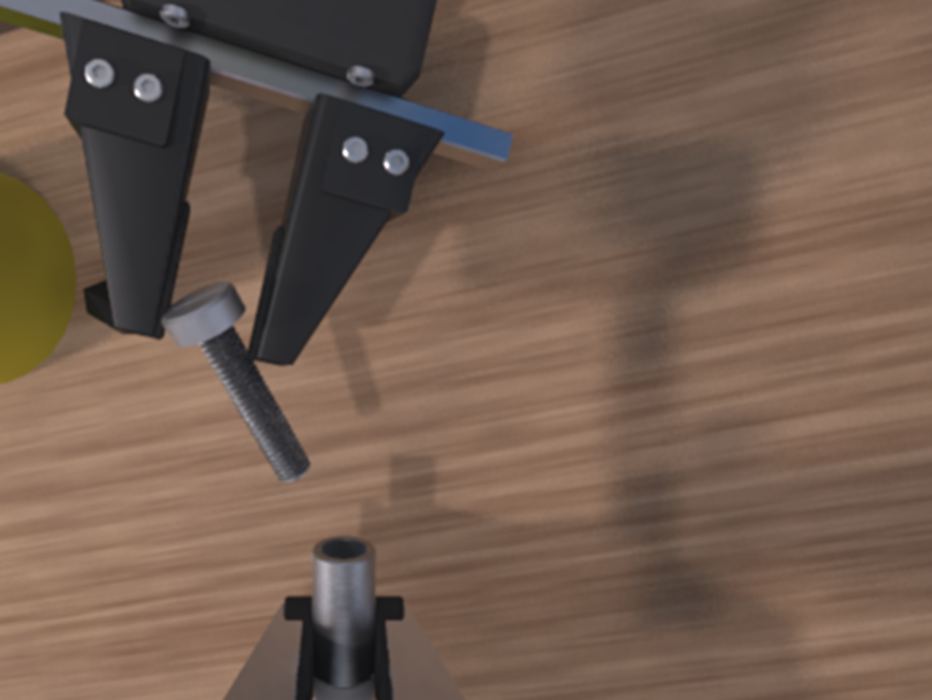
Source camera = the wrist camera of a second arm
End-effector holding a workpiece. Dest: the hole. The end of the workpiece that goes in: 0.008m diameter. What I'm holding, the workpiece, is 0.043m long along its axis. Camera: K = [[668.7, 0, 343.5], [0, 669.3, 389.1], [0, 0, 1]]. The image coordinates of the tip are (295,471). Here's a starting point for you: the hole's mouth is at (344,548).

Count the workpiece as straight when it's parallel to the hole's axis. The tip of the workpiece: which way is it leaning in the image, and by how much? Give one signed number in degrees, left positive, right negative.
-24.3°

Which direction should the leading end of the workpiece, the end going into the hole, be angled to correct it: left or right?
left

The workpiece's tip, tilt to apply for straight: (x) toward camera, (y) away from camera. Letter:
x

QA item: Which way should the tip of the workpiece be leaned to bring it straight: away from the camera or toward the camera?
The tip should be leaned 16.0° toward the camera.

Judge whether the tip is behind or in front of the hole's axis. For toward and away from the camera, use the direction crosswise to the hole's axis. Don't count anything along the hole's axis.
behind

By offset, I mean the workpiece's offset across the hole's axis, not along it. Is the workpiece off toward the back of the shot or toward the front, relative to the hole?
Toward the back

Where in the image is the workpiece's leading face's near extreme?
(296,480)

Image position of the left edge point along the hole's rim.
(320,548)

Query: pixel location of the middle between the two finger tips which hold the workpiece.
(205,349)

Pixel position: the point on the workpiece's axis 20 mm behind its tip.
(252,397)

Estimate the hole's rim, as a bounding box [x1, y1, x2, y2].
[321, 538, 367, 559]

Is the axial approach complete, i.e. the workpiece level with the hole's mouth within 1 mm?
no

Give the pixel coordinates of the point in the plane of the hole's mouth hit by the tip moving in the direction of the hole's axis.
(296,526)

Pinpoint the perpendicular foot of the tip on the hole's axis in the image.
(344,488)

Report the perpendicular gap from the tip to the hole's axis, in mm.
15.2
